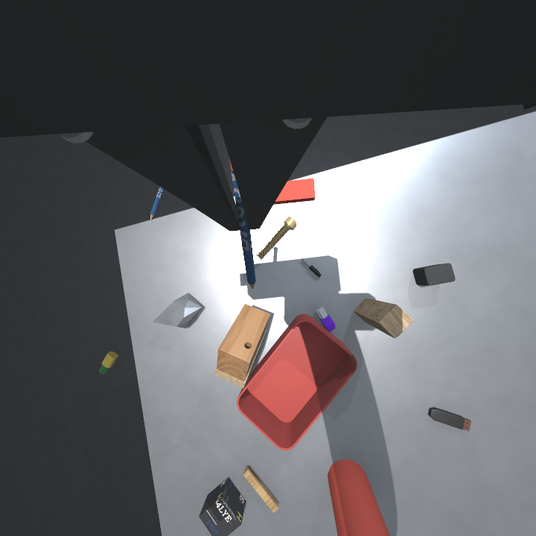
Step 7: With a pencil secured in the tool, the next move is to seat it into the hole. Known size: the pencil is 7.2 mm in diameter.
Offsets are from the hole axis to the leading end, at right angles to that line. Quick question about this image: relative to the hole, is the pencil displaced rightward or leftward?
It's displaced leftward.
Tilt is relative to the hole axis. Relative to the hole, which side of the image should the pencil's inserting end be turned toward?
Left
